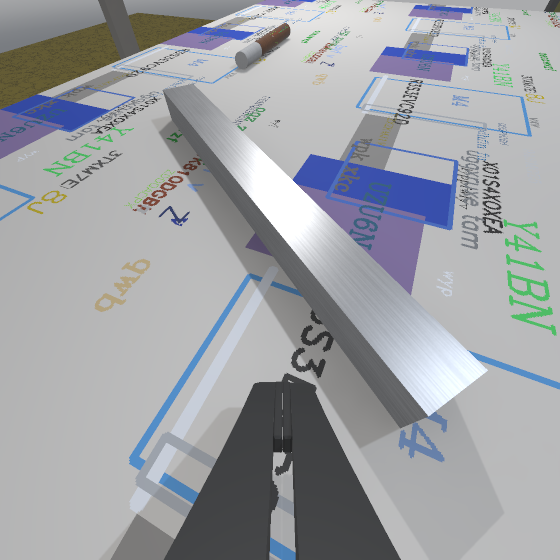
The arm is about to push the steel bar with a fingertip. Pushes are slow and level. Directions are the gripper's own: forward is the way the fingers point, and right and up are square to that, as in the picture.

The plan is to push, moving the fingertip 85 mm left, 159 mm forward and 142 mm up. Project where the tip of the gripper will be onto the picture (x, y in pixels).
[176, 108]

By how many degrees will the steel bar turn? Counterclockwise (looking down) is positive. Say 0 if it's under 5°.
0

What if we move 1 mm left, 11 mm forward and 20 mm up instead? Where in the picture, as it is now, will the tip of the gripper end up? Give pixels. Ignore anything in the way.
[281, 318]

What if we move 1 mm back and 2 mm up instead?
[282, 383]

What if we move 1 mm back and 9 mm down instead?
[283, 414]

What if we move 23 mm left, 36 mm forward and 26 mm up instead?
[229, 283]

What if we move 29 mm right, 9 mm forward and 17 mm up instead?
[366, 328]
